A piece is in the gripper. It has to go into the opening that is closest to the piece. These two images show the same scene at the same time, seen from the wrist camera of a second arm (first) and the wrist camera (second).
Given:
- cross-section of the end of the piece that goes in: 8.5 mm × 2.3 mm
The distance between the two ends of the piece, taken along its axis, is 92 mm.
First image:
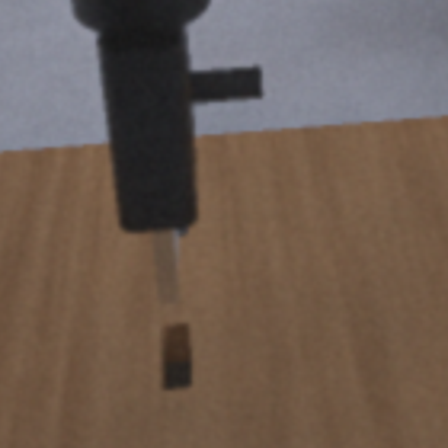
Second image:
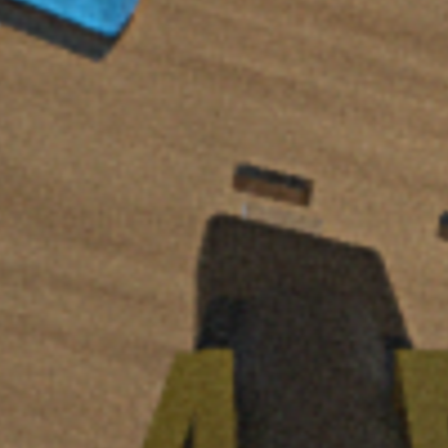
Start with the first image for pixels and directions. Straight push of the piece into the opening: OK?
Yes. It's lined up and straight, so slide it straight in.
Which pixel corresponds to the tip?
(169, 277)
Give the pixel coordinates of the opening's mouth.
(176, 355)
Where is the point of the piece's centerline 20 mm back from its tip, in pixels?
(154, 126)
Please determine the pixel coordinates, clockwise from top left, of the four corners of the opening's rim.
(162, 325), (190, 322), (192, 387), (161, 390)
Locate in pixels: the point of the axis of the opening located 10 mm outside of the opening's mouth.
(170, 289)
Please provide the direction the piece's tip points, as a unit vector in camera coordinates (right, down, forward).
[0.01, 0.89, 0.45]
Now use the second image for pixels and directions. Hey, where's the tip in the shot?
(281, 219)
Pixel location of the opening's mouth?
(272, 185)
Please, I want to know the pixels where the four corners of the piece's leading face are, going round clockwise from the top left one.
(247, 201), (319, 218), (315, 238), (243, 221)
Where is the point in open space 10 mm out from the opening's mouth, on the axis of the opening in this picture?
(277, 214)
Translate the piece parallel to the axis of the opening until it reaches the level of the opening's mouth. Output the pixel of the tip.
(275, 185)
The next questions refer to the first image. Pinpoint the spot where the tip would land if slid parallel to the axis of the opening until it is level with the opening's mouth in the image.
(176, 353)
